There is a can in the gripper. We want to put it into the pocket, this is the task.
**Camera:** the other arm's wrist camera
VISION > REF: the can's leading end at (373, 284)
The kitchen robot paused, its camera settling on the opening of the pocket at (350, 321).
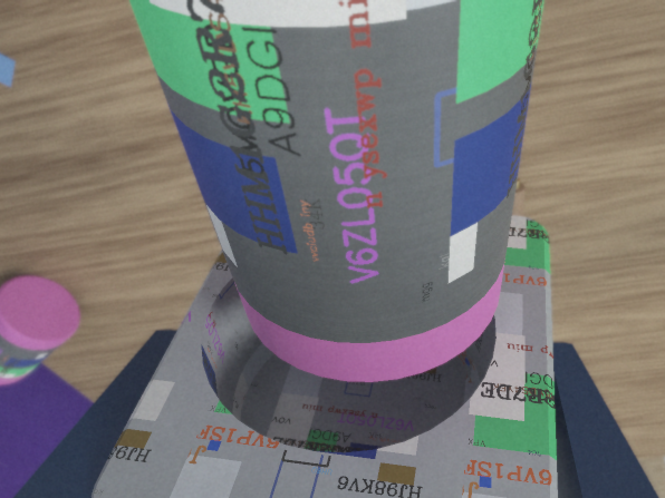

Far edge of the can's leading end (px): (365, 212)
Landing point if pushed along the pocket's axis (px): (374, 295)
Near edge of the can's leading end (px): (383, 378)
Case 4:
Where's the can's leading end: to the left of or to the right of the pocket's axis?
Right
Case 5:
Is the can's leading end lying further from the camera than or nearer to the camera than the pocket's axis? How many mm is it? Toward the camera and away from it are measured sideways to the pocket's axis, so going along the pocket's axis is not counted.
7.6 mm further
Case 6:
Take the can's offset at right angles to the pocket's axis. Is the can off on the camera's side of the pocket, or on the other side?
the other side
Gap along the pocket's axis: 3.7 mm
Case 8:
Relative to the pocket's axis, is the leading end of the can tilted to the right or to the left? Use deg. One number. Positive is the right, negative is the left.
+2
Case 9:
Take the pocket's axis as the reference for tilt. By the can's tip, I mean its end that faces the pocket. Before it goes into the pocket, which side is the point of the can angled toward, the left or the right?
It's angled toward the right.
